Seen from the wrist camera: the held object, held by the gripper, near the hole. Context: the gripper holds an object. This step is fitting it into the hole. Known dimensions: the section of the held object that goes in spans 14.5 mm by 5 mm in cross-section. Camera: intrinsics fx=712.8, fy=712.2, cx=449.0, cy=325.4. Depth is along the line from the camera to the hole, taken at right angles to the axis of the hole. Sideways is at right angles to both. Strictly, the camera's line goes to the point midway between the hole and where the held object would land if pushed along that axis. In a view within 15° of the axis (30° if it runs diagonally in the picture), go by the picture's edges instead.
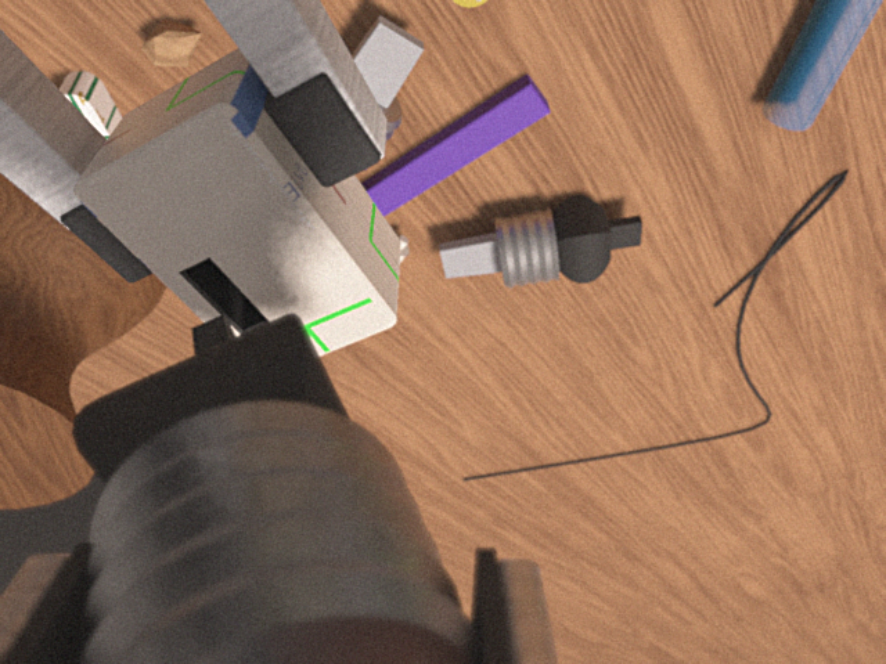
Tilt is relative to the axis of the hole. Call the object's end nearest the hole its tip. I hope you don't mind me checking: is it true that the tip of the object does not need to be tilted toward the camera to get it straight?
No
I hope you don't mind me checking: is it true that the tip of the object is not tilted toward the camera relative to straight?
Yes
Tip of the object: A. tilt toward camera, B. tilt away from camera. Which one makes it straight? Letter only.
A
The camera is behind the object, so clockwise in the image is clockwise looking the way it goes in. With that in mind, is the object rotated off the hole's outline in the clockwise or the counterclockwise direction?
It's rotated off in the clockwise direction.
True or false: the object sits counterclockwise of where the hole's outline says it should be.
False.
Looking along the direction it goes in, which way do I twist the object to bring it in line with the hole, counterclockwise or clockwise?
Twist it 13° counterclockwise.
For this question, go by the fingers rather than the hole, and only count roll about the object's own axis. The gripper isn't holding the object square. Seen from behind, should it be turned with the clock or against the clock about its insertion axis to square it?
It should be turned with the clock.
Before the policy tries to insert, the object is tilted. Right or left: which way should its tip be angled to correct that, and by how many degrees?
Right, 13 degrees
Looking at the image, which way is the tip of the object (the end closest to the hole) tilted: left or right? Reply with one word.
left
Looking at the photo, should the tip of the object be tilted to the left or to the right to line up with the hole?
To the right.
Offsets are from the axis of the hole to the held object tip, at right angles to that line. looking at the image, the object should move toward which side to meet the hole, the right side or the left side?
the left side
